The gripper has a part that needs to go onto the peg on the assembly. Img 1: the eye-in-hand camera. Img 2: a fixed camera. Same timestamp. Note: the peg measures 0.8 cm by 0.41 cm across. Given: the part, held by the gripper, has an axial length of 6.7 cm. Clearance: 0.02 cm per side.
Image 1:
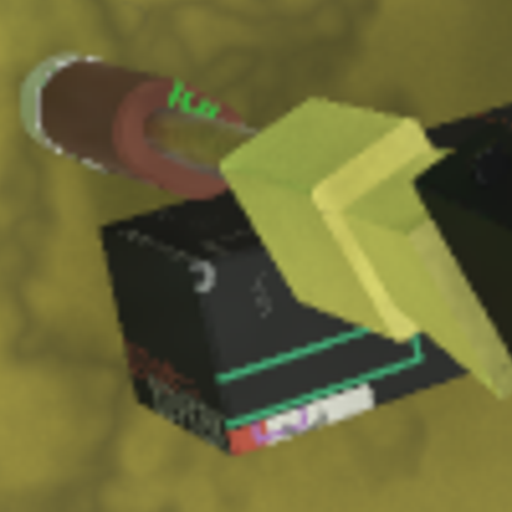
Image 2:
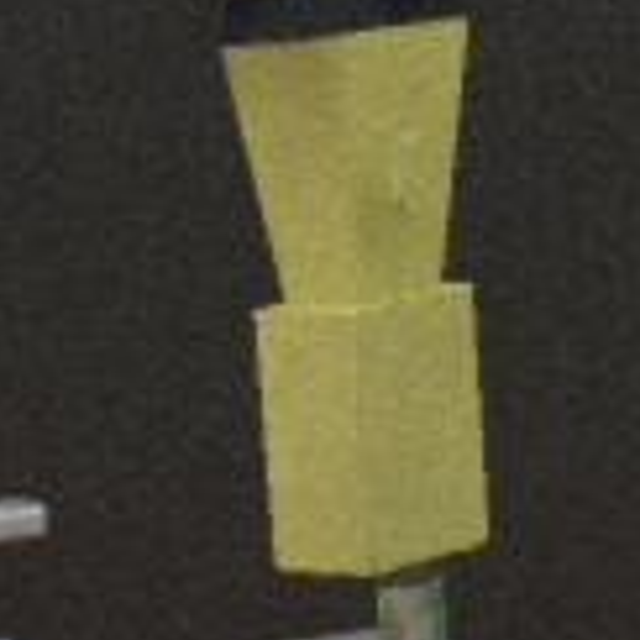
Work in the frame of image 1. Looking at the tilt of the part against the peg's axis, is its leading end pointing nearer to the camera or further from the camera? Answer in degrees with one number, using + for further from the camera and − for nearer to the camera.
0
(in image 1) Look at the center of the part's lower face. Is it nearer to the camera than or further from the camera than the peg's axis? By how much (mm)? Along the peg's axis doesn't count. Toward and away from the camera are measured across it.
0.2 mm nearer
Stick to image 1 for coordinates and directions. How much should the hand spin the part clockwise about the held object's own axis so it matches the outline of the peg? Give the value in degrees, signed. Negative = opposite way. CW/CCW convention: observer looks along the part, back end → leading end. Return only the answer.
-31
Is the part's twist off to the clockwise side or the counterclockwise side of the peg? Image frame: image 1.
clockwise
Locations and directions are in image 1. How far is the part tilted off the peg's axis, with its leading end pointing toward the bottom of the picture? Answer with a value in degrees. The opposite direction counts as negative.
0
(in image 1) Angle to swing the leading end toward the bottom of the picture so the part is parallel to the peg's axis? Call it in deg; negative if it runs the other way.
0
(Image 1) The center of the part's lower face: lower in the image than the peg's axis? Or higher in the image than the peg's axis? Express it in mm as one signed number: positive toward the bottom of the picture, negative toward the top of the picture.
1.8
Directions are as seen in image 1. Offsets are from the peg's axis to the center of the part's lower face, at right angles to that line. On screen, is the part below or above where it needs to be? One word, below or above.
below
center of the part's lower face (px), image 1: (307, 199)
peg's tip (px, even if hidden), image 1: (307, 175)
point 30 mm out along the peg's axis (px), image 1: (475, 223)
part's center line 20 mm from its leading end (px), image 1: (414, 232)
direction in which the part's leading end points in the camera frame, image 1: [-0.49, 0.00, 0.87]
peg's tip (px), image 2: (409, 577)
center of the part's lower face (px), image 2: (382, 556)
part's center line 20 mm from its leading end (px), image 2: (362, 277)
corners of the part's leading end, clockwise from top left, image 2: (271, 571), (393, 536), (492, 542), (371, 578)
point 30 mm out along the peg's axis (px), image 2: (379, 155)
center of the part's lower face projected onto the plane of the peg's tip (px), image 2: (384, 579)
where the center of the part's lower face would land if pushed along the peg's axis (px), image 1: (299, 197)
